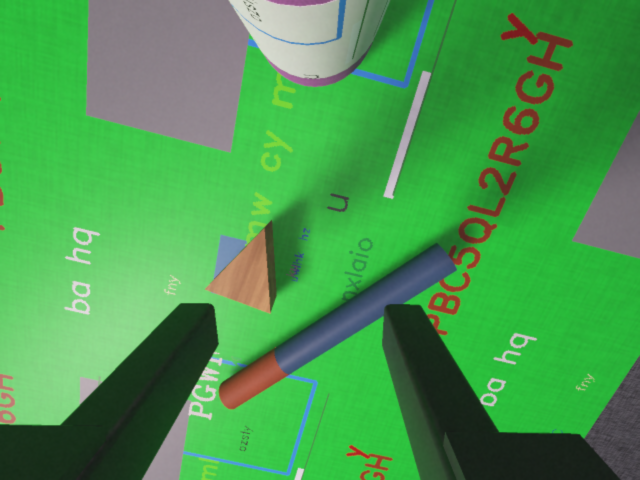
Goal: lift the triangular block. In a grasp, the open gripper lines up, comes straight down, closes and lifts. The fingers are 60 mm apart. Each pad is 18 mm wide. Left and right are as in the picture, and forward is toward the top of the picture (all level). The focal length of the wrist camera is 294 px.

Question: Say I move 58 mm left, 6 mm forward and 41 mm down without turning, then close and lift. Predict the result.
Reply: A finger hits the triangular block on the way in.

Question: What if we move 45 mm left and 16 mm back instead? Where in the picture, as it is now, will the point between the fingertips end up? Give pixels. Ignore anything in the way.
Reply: [183, 360]

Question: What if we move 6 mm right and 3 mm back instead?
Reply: [315, 331]

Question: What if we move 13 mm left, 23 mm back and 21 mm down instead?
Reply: [276, 344]

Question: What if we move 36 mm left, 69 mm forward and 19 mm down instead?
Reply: [200, 128]

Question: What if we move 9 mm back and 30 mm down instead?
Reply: [305, 305]

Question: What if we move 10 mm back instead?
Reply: [300, 348]
